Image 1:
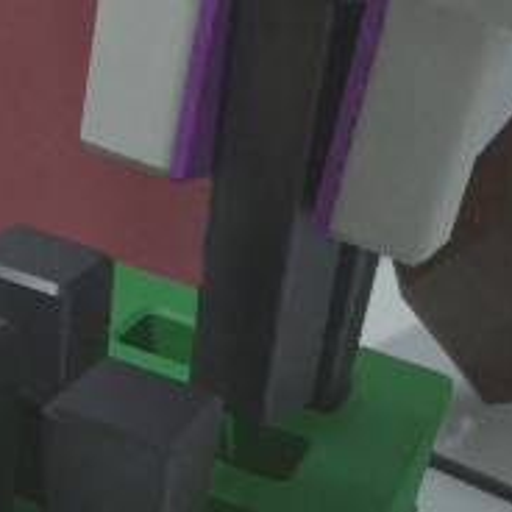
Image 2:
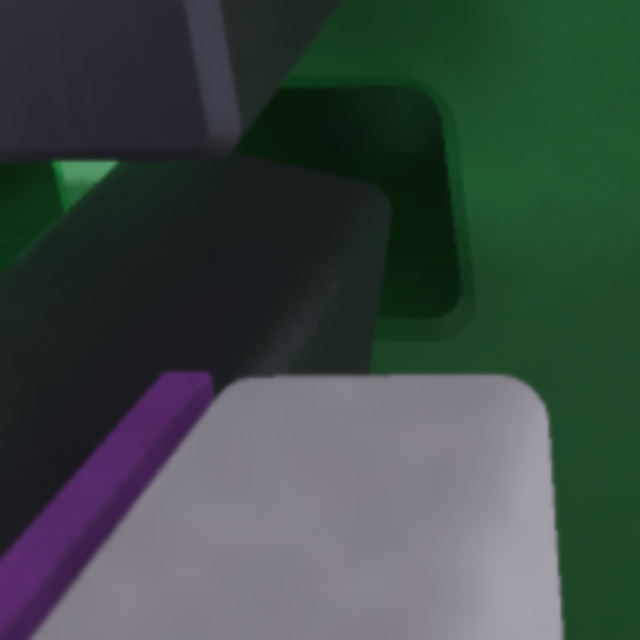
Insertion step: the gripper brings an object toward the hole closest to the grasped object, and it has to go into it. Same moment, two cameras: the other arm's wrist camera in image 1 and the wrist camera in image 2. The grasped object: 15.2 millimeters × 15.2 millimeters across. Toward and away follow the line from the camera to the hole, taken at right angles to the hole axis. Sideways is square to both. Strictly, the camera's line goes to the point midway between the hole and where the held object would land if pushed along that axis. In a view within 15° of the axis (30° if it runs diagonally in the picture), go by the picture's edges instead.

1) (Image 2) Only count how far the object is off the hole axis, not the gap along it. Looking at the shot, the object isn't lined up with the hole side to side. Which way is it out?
Left
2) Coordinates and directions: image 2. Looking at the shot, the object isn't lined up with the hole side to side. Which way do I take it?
Right
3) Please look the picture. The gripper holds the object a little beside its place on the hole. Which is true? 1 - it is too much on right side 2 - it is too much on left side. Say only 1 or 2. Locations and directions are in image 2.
2
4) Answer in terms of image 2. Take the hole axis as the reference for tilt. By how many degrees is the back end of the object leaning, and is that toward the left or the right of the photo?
3°, toward the left.
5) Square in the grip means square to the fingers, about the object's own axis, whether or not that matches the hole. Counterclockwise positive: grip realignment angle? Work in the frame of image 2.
+14°
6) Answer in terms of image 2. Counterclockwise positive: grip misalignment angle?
-14°
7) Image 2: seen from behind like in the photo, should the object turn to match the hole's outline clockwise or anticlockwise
anticlockwise
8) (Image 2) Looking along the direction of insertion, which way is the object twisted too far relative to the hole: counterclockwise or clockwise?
clockwise
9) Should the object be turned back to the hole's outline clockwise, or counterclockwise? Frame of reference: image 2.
counterclockwise
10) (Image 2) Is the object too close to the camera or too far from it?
Too far
